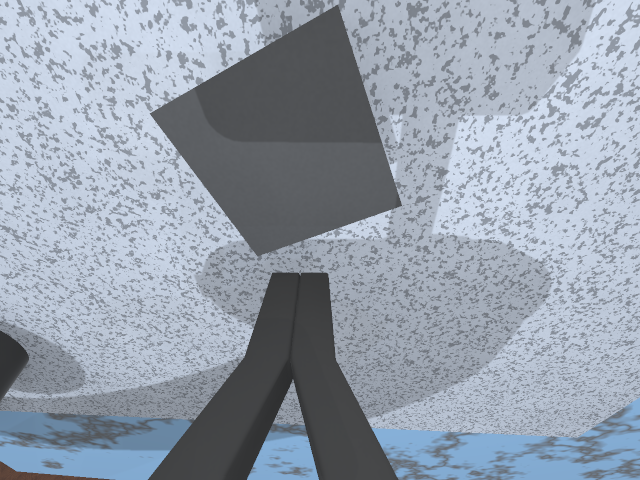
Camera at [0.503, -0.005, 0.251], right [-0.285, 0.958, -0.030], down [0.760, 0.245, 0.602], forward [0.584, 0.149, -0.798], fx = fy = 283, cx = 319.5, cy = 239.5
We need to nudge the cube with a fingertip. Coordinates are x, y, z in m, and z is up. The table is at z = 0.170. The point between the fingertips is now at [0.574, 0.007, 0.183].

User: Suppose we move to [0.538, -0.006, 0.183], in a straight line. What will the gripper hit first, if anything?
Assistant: The cube

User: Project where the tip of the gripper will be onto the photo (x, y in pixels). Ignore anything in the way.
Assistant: [284, 184]

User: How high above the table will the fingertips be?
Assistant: 0.013 m

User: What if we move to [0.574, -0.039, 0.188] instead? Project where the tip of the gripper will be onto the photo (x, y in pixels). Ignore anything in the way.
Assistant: [152, 263]
